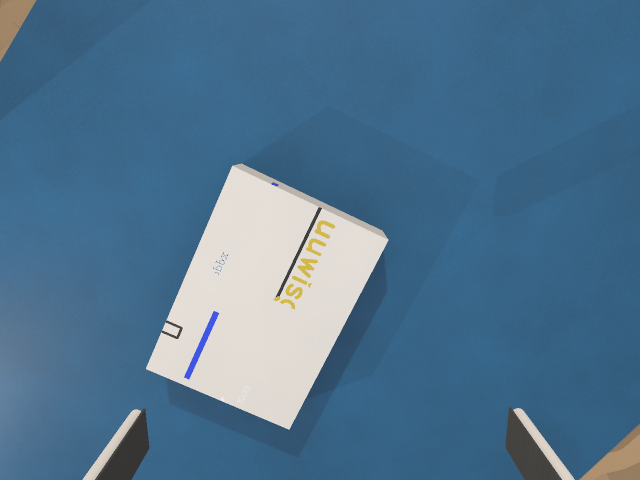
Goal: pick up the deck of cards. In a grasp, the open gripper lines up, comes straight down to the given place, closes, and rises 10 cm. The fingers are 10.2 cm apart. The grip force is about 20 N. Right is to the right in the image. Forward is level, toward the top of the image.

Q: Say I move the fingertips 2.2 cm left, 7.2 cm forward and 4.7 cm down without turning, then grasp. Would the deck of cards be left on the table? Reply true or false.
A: true
